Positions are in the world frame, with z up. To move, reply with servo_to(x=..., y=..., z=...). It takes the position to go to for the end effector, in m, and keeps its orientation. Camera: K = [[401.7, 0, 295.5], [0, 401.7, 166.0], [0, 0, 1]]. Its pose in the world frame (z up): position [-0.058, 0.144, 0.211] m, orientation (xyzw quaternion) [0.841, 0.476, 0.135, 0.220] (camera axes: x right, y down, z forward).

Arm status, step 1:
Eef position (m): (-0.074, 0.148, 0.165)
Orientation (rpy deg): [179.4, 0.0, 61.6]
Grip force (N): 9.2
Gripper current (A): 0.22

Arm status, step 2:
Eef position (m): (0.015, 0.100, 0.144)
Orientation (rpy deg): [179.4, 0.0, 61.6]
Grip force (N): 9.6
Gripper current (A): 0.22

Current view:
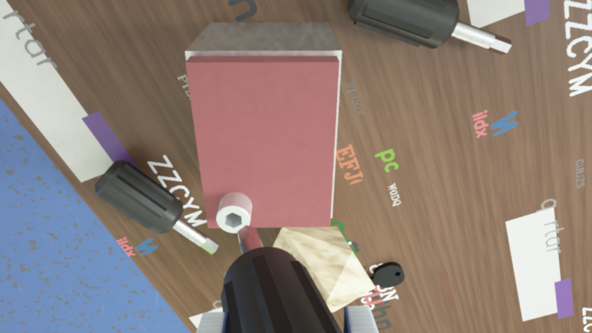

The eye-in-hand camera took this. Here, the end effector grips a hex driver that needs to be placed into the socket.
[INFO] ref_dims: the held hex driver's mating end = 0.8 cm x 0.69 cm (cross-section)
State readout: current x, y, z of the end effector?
(0.015, 0.100, 0.144)

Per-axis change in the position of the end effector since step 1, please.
(0.089, -0.048, -0.021)

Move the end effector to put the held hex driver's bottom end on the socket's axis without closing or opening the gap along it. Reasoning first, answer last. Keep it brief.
Now at (0.015, 0.100, 0.144)
Move by (0.000, -0.008, 0.000)
x: 0.015 + 0.000 = 0.015
y: 0.100 - 0.008 = 0.092
z: 0.144 + 0.000 = 0.144
Answer: servo_to(x=0.015, y=0.092, z=0.144)

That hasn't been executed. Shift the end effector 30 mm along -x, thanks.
servo_to(x=-0.015, y=0.100, z=0.144)

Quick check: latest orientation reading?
[179.4, 0.0, 61.6]
